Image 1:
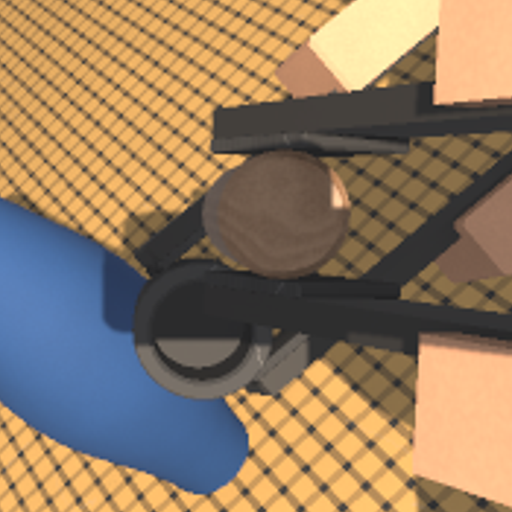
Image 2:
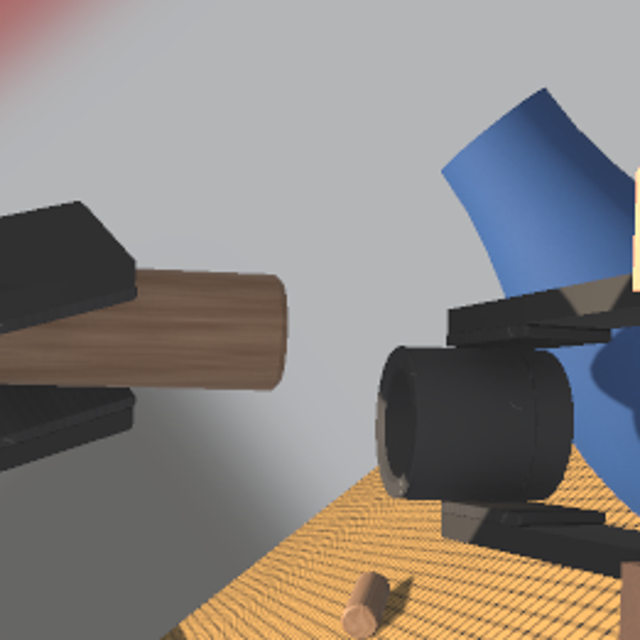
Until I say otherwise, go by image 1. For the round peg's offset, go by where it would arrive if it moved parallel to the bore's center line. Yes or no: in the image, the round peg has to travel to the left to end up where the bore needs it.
Yes
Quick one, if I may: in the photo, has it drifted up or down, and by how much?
Up, 22.6 mm
